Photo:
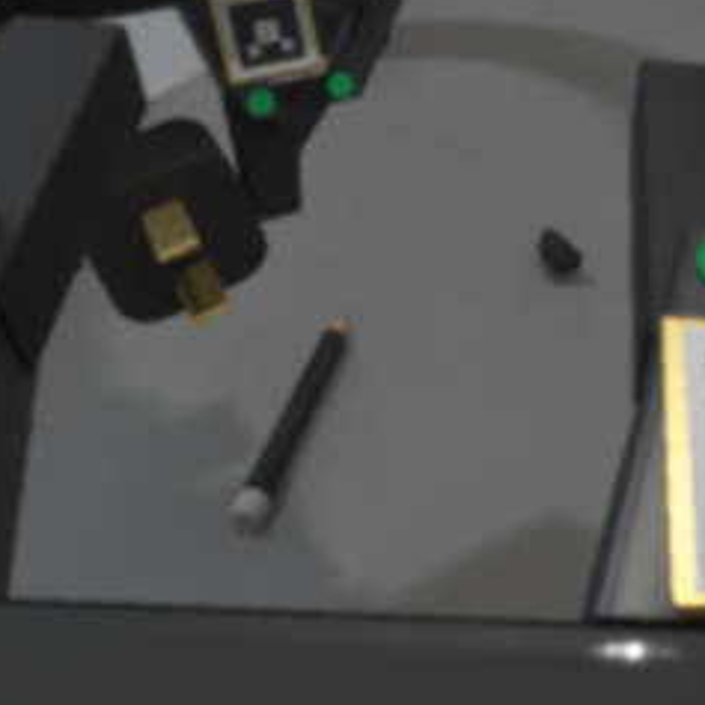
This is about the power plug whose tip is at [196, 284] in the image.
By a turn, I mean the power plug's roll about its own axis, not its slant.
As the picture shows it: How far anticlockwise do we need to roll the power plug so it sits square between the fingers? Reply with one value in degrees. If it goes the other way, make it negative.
-12.6
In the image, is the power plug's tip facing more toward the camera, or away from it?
Toward
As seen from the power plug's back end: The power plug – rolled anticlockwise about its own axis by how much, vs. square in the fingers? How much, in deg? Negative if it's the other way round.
-12.6
